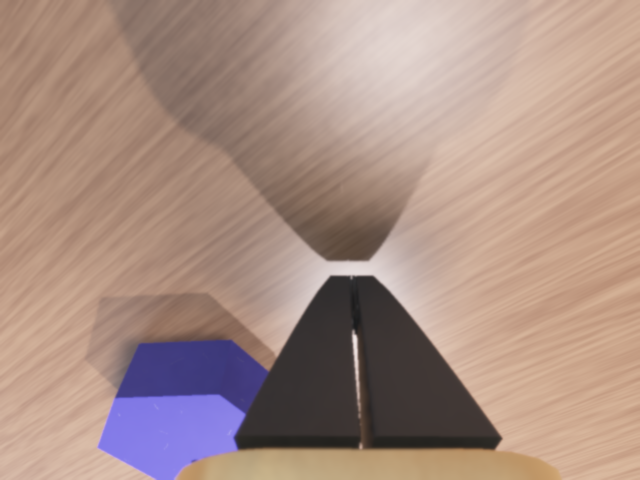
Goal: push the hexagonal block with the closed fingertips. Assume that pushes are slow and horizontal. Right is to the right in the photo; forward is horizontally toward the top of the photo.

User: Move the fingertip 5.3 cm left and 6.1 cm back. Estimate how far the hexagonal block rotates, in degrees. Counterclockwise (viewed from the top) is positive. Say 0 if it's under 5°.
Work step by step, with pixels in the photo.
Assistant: The push goes from (351, 283) to (230, 381).
In the photo, it goes mostly left.
The center of mass is at (196, 416). Projected to the push's height, it's at (199, 405).
The push's line passes through the center of mass.
Pushing left, through the center of mass, slides it with almost no turn.
Answer: 0

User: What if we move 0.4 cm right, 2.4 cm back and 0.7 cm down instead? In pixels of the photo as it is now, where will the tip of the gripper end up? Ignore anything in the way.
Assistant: (356, 315)

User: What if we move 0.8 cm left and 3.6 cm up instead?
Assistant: (332, 362)
